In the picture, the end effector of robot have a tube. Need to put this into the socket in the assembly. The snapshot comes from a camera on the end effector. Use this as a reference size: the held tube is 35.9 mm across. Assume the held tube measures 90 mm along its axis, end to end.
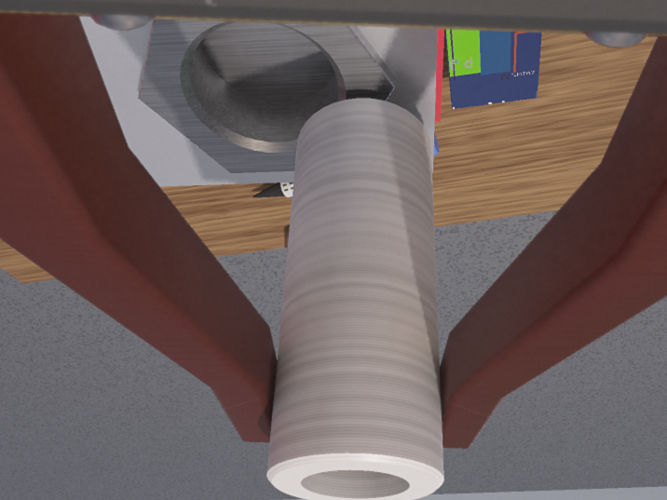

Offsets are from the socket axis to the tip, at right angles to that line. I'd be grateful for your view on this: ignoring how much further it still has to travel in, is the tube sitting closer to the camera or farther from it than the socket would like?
farther

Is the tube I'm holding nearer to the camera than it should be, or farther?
It's farther than it should be.

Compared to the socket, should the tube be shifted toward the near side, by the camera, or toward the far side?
Toward the near side, 12.3 mm.

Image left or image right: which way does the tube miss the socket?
Image right

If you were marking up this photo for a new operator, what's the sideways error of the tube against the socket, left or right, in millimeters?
Right, 26.7 mm

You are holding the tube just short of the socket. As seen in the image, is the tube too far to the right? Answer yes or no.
Yes
